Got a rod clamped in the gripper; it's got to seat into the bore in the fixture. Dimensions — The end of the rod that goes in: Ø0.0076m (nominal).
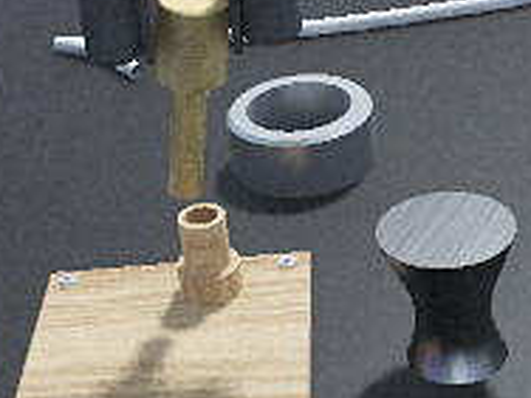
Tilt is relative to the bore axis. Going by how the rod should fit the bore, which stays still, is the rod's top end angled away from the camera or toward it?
The top end is angled 3 degrees toward the camera.
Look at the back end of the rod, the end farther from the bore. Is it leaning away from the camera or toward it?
Toward it
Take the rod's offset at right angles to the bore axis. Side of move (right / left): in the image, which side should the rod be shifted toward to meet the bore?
Right
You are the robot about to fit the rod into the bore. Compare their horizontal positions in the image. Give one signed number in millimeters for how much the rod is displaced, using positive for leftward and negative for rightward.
+2.7 mm
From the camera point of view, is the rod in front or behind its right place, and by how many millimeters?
In front, 3.6 mm
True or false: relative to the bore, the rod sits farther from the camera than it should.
False
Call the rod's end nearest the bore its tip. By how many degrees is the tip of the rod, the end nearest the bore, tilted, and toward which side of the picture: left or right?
10° to the left
